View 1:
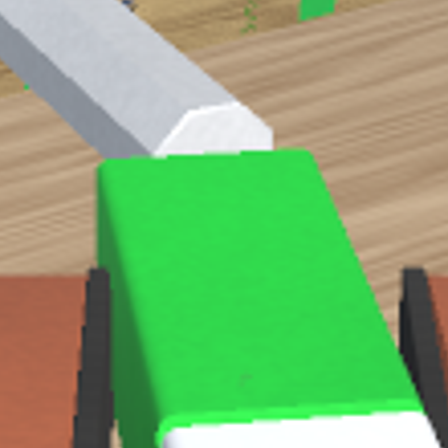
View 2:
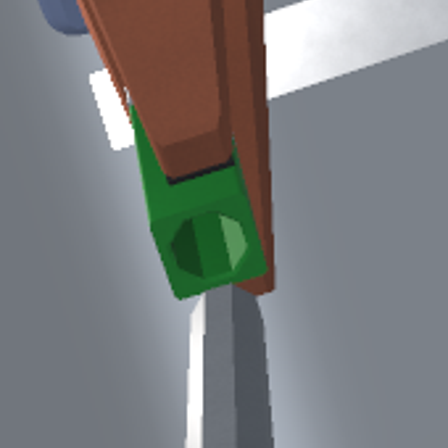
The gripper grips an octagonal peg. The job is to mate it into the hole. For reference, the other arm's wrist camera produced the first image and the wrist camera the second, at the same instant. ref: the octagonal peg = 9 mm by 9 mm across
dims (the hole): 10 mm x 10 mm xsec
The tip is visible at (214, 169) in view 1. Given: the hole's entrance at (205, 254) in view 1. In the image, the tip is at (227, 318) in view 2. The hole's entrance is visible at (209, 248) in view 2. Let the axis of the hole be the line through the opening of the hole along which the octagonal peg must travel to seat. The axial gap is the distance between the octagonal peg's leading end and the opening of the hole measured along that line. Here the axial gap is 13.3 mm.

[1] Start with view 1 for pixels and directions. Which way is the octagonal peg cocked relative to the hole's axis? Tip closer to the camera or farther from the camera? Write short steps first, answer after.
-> Tip at (214, 169)
30 mm back along its center line: (41, 14)
If it were straight, that would be at (160, 13)
The difference has a component of 45.1 px closer to the camera
At about 12.27 px/mm, that's 45.1 / 12.27 = 3.7 mm
Its tail end leans asin(3.7 / 30) = 7° that way, so its tip points farther from the camera
Answer: farther
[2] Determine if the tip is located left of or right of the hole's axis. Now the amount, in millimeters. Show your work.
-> Tip at (214, 169), hole at (205, 254)
Gap along the axis ≈ 13.3 mm
Pushed straight in, it lands at (244, 254)
Its miss has a component of 37.1 px right
Scale that way ≈ 15.94 px/mm
Offset = 37.1 / 15.94 = 2.3 mm
Answer: right, 2.3 mm
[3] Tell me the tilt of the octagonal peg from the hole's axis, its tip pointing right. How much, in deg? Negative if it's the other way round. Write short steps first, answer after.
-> Tip at (214, 169)
30 mm back along its center line: (41, 14)
If it were straight, that would be at (160, 13)
The difference has a component of 112.7 px left
At about 12.97 px/mm, that's 112.7 / 12.97 = 8.7 mm
Its tail end leans asin(8.7 / 30) = 17° that way, so its tip points right
Answer: 17
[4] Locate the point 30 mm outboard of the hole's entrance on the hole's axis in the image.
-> (149, 76)
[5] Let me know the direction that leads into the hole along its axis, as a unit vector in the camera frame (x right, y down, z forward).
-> [0.14, 0.48, -0.86]
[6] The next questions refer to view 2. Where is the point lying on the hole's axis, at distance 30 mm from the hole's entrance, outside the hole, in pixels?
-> (238, 381)
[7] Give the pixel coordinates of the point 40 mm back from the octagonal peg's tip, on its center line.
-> (230, 432)
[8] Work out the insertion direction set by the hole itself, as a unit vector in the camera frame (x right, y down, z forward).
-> [-0.12, -0.72, 0.69]
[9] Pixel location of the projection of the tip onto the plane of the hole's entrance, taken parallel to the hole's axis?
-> (215, 262)
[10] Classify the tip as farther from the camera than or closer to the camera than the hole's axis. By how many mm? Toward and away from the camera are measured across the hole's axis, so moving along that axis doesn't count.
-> farther, 2.5 mm
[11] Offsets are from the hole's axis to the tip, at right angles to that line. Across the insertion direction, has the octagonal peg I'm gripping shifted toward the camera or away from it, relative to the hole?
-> It has shifted away from the camera.
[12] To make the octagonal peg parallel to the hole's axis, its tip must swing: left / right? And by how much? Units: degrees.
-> left, 4°
